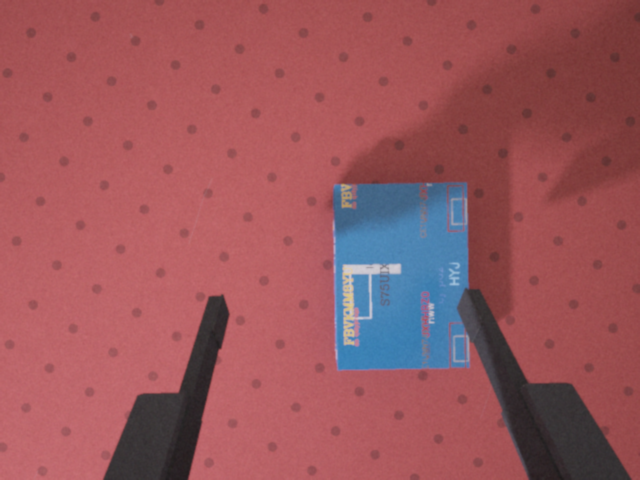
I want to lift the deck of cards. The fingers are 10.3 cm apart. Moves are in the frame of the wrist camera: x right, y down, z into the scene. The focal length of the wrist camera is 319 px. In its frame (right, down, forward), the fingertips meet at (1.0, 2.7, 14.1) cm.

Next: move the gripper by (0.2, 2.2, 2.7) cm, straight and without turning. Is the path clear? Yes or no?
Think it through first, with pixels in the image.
Path of the gripper's tip: (343, 300) to (344, 333)
Height above the table: 3.9 cm to 1.2 cm
After 2.0 cm, a finger hits the deck of cards at (447, 326).
Answer: No
